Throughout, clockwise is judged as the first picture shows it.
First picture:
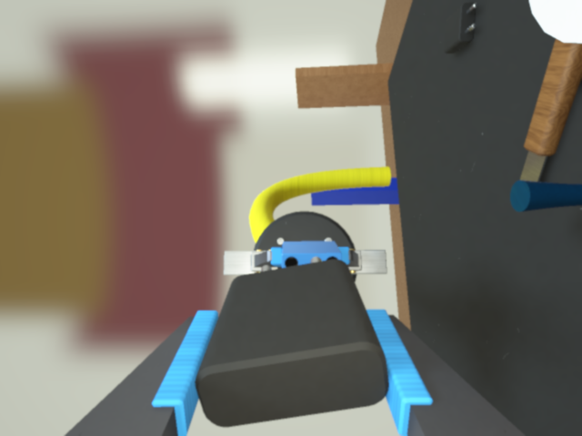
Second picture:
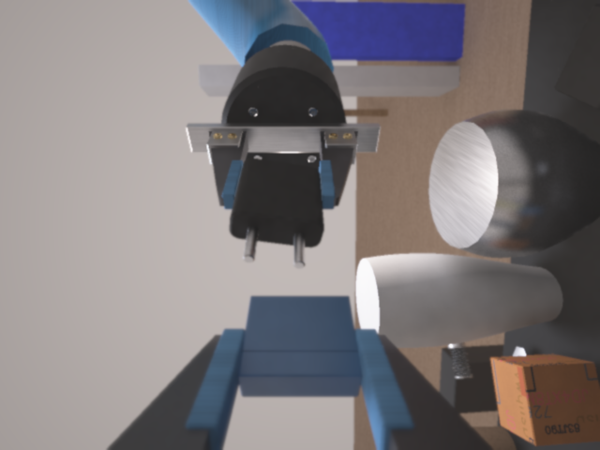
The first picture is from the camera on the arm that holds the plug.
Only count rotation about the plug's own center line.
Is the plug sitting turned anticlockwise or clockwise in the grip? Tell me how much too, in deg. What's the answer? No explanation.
Anticlockwise, 10 degrees
